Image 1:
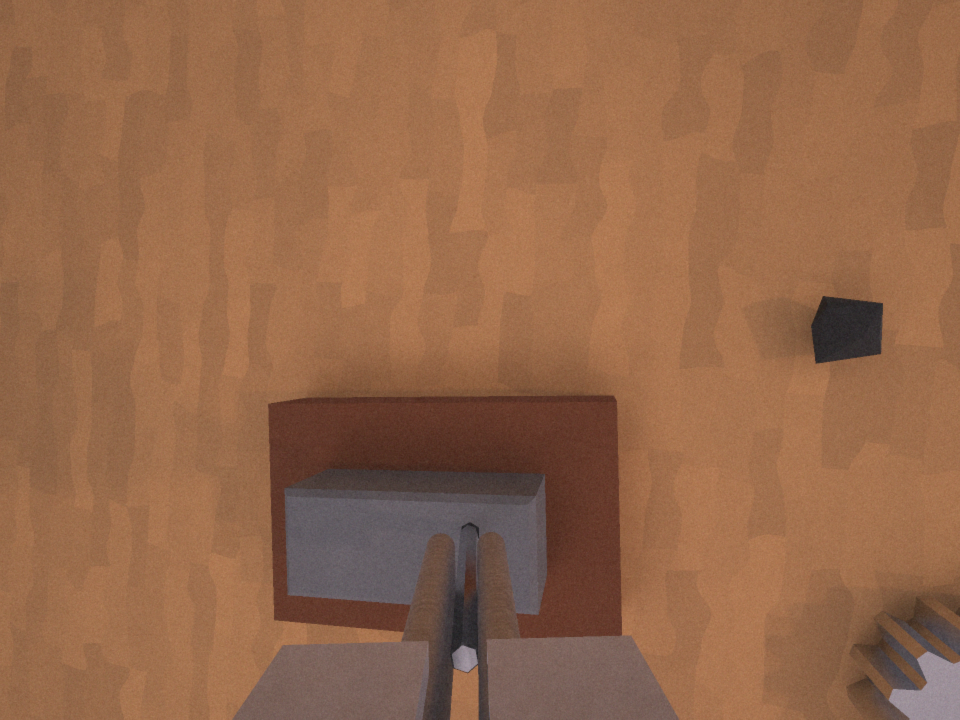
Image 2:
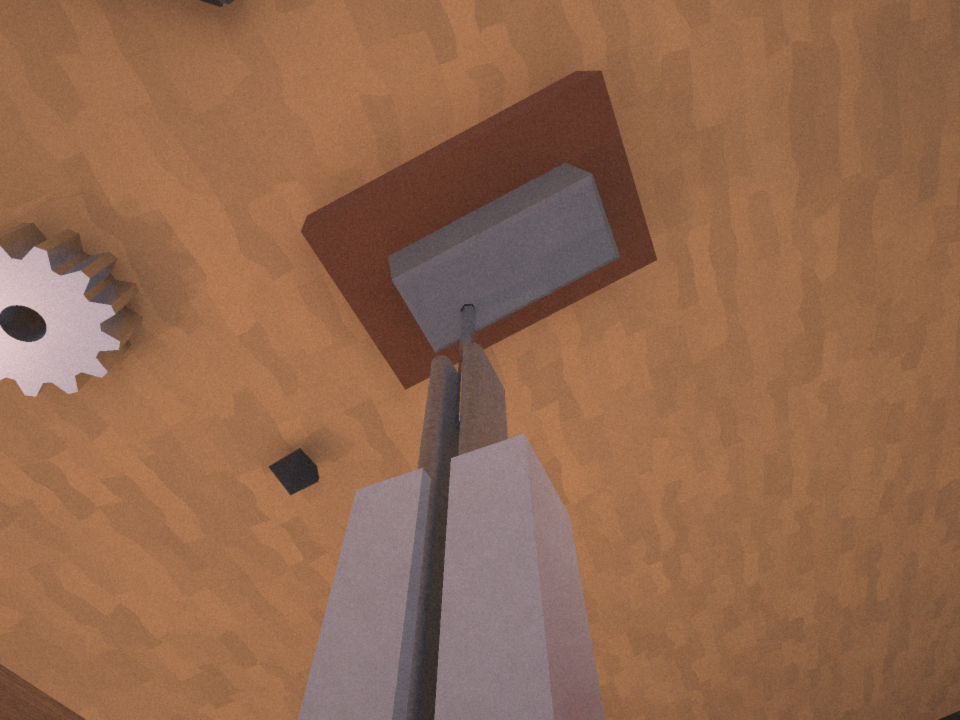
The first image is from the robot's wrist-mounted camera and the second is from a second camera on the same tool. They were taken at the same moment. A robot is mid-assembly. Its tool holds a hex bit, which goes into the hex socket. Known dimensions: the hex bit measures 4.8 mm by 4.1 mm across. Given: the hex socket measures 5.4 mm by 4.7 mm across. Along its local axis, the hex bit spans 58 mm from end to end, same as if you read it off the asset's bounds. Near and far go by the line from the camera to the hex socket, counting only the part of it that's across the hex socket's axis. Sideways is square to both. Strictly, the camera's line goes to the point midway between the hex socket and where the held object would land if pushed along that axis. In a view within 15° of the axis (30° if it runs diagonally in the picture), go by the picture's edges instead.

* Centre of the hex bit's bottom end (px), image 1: (469, 533)
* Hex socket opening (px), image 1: (470, 532)
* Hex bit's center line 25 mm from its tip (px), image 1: (467, 571)
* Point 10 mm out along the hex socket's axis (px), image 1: (460, 546)
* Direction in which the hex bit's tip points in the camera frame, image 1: [-0.01, 0.01, 1.00]
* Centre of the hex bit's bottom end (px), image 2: (468, 310)
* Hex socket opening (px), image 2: (468, 310)
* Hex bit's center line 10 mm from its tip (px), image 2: (468, 326)
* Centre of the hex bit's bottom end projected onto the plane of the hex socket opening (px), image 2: (468, 310)
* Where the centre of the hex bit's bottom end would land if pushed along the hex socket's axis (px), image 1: (469, 532)
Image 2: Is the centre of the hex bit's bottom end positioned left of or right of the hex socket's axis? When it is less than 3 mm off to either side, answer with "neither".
neither
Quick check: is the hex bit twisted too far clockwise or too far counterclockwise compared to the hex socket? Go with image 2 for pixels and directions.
counterclockwise
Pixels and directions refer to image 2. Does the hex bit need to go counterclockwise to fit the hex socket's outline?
No
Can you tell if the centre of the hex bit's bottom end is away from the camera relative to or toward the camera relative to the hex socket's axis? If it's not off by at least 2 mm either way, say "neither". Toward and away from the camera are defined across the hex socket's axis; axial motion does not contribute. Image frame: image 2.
neither
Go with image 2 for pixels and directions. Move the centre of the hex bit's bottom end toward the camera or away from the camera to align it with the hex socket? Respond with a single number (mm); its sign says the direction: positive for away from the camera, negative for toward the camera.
0
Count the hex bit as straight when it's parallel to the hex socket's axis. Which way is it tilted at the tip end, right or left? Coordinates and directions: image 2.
right
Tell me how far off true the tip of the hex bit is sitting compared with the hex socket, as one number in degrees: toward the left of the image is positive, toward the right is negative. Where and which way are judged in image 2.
-13°
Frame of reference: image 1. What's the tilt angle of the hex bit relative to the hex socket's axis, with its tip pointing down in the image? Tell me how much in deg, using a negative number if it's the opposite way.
1
